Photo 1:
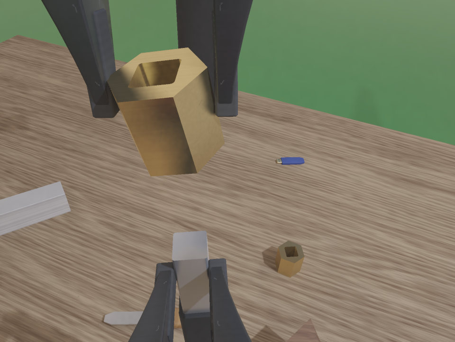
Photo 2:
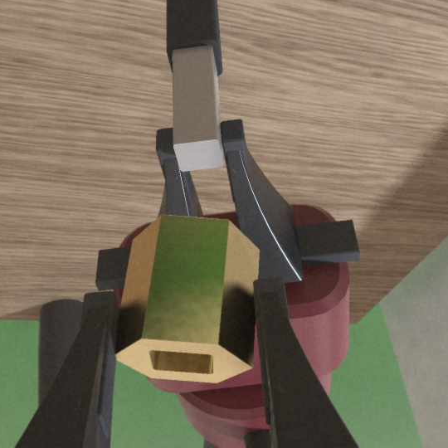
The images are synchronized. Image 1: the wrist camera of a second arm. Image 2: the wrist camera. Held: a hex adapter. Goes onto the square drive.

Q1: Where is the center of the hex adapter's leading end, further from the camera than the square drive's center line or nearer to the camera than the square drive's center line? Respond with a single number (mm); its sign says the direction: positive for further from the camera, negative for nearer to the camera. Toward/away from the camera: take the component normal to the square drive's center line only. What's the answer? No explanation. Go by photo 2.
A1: -12.3
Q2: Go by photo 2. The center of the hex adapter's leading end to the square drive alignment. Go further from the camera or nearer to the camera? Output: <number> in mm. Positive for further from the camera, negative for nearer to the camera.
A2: 12.3
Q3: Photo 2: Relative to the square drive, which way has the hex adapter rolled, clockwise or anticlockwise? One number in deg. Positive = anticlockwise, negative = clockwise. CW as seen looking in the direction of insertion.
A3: -8
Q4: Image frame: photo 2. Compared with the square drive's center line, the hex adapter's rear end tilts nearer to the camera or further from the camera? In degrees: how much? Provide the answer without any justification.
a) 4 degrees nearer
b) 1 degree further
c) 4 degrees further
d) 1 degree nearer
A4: c
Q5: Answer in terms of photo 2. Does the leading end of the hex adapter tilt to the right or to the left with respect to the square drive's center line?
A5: right
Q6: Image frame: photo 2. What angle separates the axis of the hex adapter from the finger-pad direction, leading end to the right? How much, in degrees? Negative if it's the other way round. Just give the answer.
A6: 8
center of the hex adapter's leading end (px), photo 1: (180,147)
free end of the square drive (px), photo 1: (189,245)
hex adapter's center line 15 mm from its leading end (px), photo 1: (168,110)
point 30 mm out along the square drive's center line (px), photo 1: (181,186)
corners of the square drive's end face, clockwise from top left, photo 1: (173,232), (206,230), (207,258), (171,260)
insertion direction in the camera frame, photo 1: [0.02, 0.74, 0.67]
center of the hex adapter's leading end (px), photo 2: (196,243)
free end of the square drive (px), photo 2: (199,155)
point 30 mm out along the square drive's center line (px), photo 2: (202,248)
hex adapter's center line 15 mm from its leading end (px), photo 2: (189,304)
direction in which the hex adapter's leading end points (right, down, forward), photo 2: [0.06, -0.81, 0.58]
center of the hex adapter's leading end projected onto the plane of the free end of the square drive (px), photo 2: (192,127)
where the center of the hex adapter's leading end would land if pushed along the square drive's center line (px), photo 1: (190,219)
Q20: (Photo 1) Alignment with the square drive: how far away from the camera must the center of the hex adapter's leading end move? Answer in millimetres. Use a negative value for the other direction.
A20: -12.3
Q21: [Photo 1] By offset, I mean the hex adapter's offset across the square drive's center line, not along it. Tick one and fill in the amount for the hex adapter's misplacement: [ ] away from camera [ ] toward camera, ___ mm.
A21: Away from camera, 12.3 mm
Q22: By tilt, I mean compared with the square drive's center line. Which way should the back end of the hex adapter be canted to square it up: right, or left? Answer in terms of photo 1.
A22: It should be canted right.
